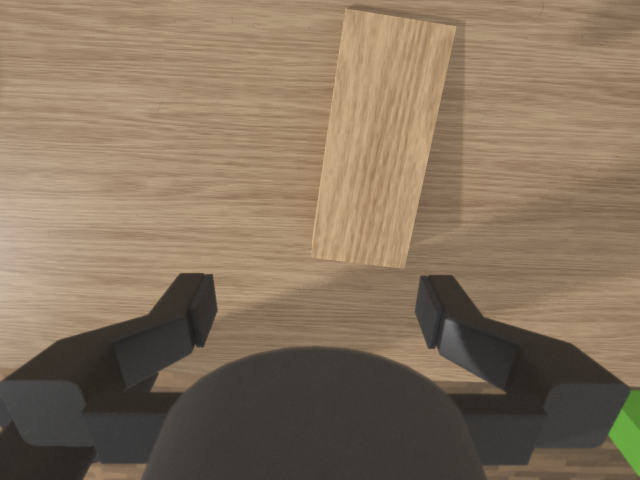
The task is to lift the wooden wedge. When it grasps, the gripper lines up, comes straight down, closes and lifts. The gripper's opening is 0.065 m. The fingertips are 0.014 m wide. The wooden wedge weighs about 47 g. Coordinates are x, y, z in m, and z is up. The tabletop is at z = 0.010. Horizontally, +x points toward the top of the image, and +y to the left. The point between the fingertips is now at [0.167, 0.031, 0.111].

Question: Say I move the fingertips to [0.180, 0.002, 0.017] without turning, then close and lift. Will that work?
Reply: Yes.
